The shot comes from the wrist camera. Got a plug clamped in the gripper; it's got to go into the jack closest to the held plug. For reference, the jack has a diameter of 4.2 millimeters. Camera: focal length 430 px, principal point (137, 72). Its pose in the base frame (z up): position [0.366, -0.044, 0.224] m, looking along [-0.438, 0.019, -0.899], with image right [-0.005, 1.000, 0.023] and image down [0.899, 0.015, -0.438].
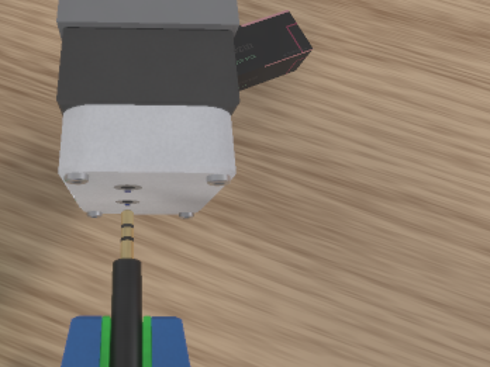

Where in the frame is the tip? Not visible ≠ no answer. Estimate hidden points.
(127, 211)
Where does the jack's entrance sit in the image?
(127, 187)
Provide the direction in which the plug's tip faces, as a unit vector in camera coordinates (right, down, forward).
[-0.01, -0.74, 0.68]
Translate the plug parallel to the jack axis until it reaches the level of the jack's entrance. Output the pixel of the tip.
(127, 187)
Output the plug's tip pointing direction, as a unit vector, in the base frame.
[-0.96, -0.01, -0.29]
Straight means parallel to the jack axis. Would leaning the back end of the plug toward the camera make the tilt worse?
Yes
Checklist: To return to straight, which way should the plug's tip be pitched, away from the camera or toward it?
The tip should be pitched 17° toward the camera.
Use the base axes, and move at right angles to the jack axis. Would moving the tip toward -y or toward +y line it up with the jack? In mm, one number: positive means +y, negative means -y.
0.0
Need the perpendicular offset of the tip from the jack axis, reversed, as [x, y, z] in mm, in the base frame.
[0.0, 0.0, 0.1]
